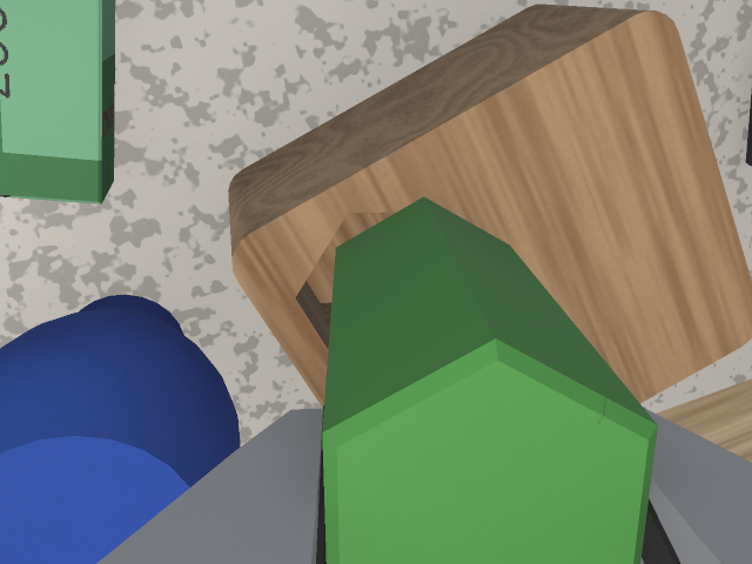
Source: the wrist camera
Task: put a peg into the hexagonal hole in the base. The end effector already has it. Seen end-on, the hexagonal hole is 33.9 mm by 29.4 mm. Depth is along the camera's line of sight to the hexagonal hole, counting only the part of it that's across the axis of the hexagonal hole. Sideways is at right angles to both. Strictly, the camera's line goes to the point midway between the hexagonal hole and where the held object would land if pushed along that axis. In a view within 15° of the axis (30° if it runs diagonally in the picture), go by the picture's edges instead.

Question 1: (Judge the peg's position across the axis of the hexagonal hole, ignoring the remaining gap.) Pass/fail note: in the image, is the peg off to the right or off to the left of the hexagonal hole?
Off to the right
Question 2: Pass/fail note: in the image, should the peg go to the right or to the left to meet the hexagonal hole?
To the left
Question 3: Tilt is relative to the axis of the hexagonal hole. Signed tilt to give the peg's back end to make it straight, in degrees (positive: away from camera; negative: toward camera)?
+8.7°
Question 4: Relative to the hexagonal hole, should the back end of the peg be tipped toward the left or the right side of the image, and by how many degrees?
Toward the right side, 5.9 degrees
